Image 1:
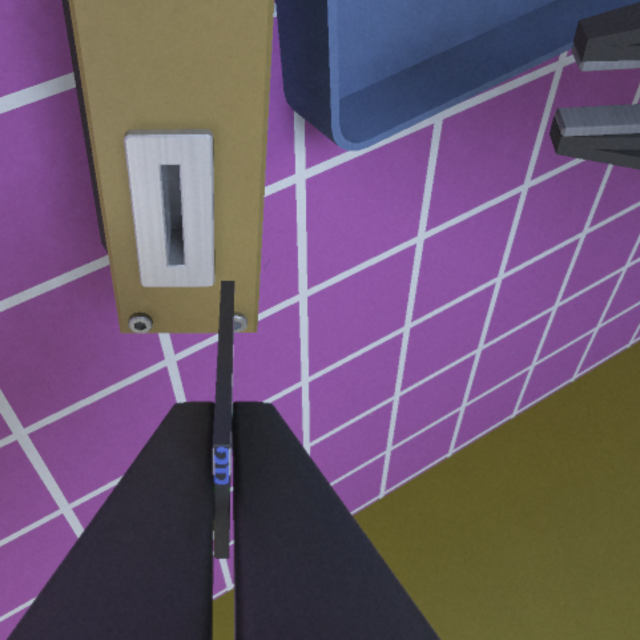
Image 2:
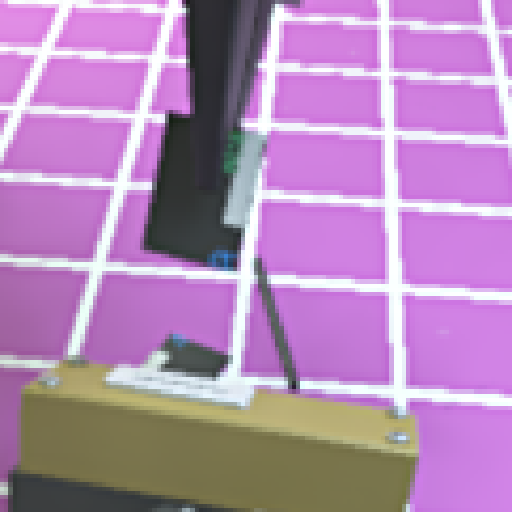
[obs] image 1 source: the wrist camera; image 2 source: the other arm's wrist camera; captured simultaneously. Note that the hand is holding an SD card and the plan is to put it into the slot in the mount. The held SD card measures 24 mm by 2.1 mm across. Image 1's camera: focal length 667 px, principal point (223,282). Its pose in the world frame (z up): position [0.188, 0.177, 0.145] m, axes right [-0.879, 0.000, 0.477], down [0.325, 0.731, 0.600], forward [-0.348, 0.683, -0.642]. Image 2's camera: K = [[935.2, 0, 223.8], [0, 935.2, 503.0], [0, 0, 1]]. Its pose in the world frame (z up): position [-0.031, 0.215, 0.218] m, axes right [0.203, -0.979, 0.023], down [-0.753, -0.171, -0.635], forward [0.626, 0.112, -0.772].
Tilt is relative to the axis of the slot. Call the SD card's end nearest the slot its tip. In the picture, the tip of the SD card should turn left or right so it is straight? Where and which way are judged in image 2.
right

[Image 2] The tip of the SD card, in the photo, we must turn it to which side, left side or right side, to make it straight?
right

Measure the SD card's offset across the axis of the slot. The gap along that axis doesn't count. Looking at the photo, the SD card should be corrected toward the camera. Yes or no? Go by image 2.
No

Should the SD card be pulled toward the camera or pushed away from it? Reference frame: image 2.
pushed

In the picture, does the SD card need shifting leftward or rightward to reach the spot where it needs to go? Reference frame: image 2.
It needs shifting rightward.

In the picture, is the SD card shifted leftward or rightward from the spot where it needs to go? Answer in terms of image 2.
It's shifted leftward.
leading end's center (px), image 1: (227,338)
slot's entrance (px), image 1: (173,219)
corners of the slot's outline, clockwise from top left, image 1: (160,165), (179,165), (184,266), (168,266)
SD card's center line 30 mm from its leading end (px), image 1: (222,494)
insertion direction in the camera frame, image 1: [-0.01, -0.68, 0.73]
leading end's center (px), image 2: (188,261)
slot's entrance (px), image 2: (180,383)
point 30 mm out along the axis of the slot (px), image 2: (192,268)
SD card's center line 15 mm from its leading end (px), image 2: (202,198)
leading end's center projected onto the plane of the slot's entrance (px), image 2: (175,393)
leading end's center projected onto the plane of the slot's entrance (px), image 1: (225,215)
